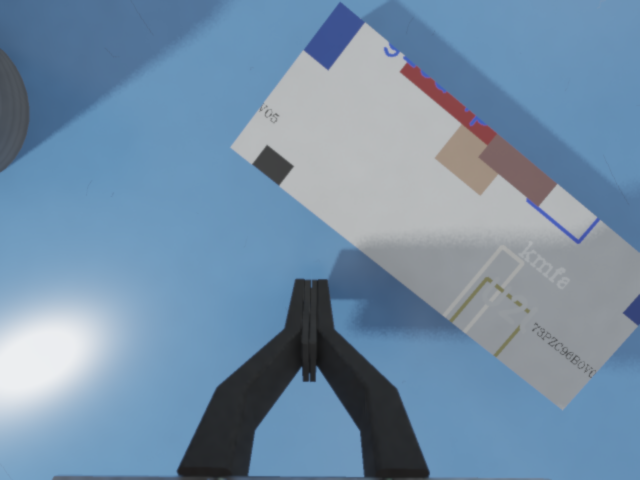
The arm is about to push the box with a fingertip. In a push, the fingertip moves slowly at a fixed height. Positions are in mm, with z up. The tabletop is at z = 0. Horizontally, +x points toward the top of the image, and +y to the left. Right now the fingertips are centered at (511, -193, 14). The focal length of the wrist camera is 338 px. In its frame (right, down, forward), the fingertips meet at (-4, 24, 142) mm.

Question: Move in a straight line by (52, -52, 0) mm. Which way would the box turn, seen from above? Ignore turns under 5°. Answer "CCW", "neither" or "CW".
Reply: CW

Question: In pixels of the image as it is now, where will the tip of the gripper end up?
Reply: (438, 171)

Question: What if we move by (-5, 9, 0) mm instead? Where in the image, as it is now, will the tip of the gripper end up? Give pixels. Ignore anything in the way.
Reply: (291, 310)

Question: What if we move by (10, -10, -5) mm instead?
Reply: (335, 271)

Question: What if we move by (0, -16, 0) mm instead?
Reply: (349, 297)
